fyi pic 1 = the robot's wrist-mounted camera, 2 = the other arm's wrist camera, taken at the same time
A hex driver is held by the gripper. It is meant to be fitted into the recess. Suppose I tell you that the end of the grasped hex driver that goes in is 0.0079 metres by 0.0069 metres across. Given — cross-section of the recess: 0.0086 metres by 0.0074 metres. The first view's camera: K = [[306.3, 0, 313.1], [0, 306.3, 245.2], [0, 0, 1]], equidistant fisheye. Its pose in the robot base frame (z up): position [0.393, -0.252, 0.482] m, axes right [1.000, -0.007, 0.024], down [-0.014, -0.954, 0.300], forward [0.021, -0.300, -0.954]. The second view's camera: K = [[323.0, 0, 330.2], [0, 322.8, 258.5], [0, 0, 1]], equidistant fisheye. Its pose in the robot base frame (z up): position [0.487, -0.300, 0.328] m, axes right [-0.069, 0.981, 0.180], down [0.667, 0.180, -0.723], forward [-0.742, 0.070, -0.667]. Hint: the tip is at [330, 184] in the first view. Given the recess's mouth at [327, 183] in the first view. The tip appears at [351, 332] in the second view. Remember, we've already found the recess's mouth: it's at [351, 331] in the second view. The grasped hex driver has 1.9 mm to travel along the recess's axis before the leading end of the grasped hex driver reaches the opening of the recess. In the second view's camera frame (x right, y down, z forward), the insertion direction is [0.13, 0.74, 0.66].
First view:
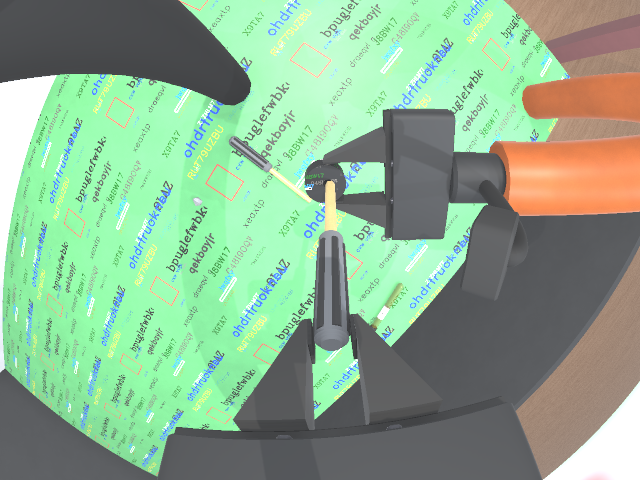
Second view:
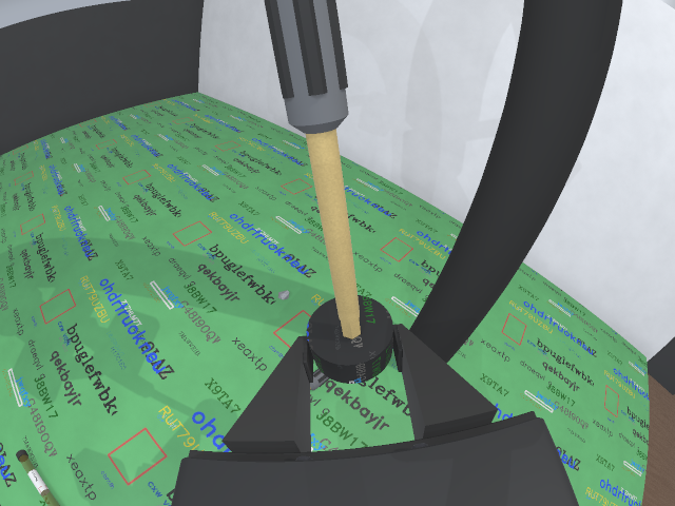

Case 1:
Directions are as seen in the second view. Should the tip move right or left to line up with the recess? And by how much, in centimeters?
0.00 cm
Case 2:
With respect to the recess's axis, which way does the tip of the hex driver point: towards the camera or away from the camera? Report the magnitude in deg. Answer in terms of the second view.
Towards, 4°
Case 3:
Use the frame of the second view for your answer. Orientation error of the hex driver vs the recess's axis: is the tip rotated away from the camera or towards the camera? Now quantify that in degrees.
Towards, 4°
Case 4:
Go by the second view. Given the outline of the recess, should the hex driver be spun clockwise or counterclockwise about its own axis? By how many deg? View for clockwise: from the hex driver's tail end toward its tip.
0°
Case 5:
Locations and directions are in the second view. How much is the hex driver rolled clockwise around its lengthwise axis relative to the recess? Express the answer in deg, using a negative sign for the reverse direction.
0
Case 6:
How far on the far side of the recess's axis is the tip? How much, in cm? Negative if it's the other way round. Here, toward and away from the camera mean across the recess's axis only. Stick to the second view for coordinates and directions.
-0.19
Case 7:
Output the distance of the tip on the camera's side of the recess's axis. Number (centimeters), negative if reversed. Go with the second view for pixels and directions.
0.19
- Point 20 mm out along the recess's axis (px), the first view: [329, 194]
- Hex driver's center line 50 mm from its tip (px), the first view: [330, 214]
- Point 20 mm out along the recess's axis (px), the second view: [346, 298]
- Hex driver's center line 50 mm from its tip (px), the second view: [335, 223]
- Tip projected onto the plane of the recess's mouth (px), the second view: [352, 334]
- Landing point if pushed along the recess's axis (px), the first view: [329, 183]
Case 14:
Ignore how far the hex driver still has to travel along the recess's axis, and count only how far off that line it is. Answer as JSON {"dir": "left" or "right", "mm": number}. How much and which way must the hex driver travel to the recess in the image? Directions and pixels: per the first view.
{"dir": "left", "mm": 1.9}
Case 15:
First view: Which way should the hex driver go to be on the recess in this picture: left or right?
left
